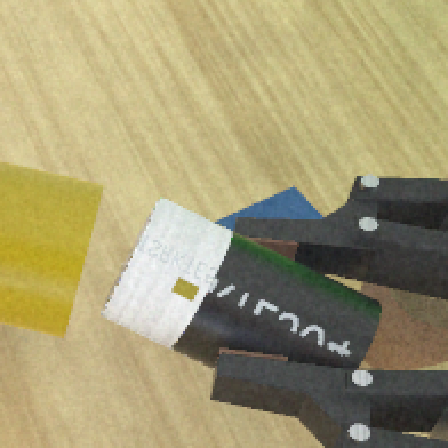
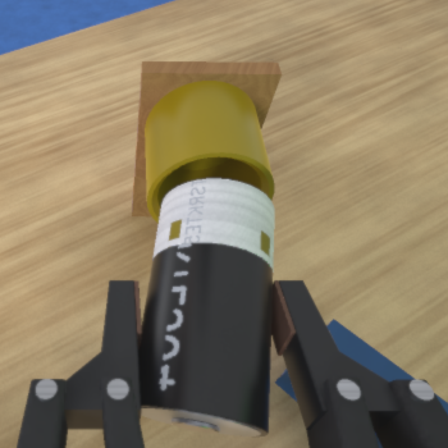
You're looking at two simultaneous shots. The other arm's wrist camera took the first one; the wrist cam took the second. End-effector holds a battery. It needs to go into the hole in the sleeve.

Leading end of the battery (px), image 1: (128, 256)
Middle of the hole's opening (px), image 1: (83, 263)
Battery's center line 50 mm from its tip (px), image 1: (304, 341)
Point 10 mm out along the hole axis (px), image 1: (120, 271)
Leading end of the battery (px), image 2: (216, 211)
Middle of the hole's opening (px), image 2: (209, 199)
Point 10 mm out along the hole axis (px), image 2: (212, 223)
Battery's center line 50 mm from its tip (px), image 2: (199, 377)
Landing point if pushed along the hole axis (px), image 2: (212, 185)
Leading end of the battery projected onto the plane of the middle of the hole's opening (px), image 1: (88, 246)
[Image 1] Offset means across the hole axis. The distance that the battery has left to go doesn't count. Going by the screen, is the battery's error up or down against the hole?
The error is up on the screen.
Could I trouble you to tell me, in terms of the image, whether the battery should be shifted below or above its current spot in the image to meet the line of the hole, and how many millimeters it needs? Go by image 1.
Below, 4.3 mm
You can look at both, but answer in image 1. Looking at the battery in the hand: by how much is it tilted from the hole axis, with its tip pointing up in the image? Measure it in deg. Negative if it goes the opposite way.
12
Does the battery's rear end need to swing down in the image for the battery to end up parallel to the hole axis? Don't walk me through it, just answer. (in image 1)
No
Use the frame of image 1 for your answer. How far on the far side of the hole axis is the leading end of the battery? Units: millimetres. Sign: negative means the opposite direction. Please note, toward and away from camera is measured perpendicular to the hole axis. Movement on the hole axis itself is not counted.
-5.3
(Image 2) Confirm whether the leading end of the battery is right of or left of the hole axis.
Right
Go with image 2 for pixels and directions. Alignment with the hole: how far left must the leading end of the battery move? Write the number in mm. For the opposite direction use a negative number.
1.6
